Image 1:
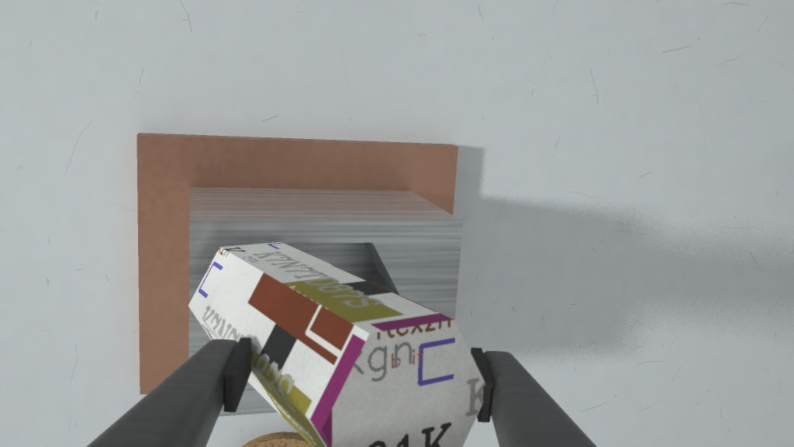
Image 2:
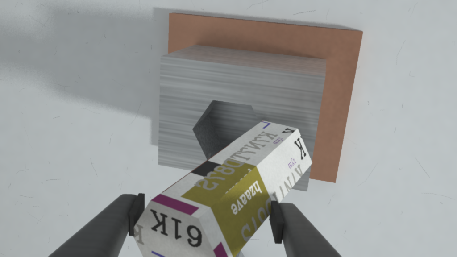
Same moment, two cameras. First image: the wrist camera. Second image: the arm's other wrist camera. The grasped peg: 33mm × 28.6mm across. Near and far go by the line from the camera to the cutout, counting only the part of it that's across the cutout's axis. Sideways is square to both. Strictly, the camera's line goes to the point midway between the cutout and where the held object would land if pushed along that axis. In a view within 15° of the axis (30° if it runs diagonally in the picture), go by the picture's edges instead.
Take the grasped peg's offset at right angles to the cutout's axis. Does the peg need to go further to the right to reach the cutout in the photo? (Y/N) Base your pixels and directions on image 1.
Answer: Y
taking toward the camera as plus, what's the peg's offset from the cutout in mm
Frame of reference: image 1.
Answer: +12.3 mm
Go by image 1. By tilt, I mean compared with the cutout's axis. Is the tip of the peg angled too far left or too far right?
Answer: Too far left
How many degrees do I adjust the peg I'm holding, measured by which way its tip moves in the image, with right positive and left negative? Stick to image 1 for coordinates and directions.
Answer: 15.5°
